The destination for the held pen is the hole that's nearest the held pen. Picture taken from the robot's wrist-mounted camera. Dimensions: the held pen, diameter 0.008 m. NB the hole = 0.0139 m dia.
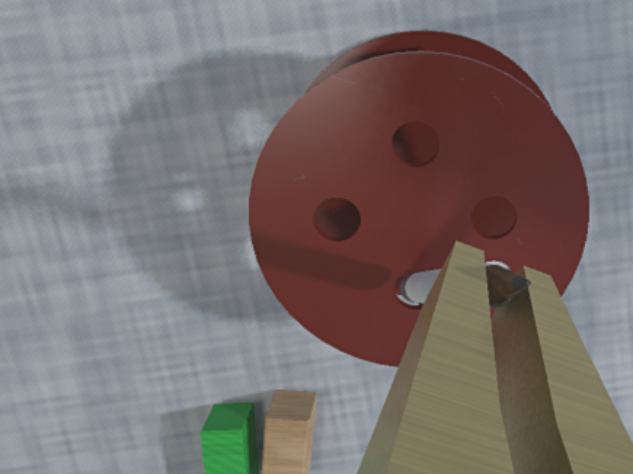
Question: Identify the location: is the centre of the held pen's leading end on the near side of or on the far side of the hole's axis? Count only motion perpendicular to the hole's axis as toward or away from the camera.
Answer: near side

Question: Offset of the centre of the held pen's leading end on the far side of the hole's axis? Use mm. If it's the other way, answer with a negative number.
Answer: -5.3

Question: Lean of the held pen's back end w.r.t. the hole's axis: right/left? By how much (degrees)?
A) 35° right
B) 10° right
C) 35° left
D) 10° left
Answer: B

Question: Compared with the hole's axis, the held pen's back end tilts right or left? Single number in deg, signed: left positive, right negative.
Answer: -10

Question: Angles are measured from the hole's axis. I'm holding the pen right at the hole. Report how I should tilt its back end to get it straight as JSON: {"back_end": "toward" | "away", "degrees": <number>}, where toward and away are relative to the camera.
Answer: {"back_end": "away", "degrees": 31}

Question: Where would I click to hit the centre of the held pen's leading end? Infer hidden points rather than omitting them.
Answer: (413, 287)

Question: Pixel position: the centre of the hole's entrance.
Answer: (416, 289)

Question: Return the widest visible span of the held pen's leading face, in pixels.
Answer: 22

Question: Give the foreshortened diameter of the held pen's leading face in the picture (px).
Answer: 20

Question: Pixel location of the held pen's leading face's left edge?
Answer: (403, 287)

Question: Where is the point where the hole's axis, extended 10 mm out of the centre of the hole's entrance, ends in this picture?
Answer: (415, 307)

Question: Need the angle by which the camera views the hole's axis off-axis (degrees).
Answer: 30

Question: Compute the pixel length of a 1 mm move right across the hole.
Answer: 3.3

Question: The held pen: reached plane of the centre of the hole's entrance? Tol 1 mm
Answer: no

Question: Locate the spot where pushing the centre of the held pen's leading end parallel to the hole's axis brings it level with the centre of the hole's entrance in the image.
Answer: (414, 273)

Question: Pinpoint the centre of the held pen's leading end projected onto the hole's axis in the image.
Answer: (415, 304)

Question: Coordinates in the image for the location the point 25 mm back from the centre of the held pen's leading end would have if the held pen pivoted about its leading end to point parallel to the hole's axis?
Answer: (409, 338)

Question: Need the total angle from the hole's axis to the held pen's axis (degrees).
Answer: 32
